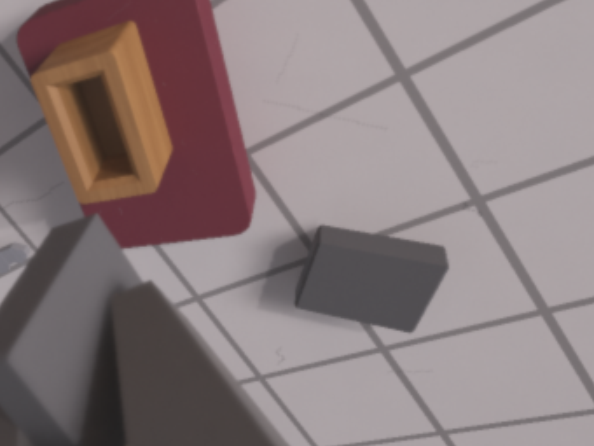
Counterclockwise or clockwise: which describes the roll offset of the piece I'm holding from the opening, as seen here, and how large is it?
Counterclockwise, 13.2°.
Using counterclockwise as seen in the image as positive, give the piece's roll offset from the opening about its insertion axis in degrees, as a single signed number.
13.2
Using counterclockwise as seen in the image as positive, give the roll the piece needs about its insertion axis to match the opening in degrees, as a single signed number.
-13.2
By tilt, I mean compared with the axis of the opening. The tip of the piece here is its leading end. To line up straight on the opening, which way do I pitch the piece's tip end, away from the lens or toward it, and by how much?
Away from the lens, 4.8°
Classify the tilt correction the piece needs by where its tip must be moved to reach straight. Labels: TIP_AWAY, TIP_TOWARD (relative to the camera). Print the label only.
TIP_AWAY
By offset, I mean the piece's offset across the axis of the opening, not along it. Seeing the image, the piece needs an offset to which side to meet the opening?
The left
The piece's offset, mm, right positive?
12.4 mm
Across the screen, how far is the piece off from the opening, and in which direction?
12.4 mm to the right
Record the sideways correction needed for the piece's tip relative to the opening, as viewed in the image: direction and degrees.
Left, 3.8°
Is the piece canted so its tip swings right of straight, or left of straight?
Right
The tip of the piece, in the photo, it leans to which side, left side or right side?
right
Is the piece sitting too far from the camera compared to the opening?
No
